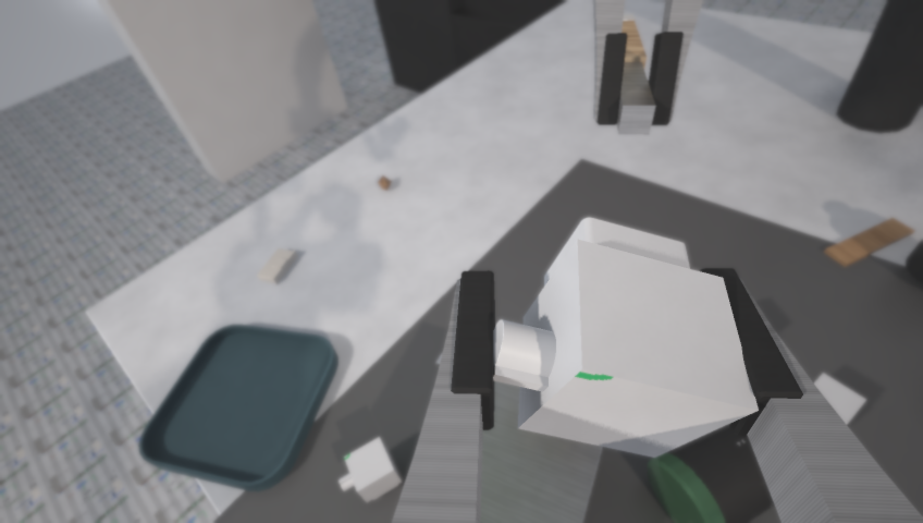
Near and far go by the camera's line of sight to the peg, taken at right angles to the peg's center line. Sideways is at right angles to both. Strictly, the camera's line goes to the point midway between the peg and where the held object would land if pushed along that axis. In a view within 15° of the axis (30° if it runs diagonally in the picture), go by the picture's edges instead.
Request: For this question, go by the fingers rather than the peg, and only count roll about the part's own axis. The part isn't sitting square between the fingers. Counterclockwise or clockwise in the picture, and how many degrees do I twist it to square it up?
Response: Counterclockwise, 18°
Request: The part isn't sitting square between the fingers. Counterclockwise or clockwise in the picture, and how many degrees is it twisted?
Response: Clockwise, 18°
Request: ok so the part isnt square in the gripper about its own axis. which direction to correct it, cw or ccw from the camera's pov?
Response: ccw
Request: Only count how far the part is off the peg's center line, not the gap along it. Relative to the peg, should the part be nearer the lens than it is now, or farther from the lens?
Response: Farther
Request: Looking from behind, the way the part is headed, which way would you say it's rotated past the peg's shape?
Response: Clockwise.
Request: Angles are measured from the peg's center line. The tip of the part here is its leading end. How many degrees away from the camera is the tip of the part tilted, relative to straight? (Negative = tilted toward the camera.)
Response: -9°
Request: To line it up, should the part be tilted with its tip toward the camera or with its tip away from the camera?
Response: Tilt it 9° with its tip away from the camera.
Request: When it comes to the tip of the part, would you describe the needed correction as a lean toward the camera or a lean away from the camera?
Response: Away
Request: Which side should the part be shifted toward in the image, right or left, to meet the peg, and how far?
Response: Right, 11 mm
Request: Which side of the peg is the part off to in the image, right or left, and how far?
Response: Left, 11 mm
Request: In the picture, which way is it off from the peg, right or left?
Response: left
